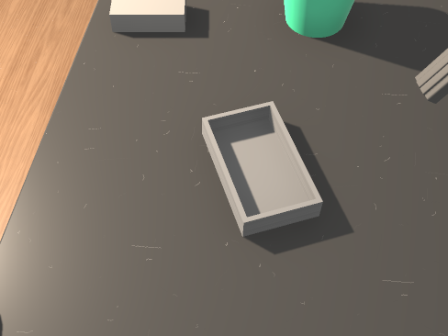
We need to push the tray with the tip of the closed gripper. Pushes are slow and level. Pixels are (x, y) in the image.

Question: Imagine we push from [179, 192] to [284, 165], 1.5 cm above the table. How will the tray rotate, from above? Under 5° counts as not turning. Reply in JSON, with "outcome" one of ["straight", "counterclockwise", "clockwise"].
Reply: {"outcome": "counterclockwise"}
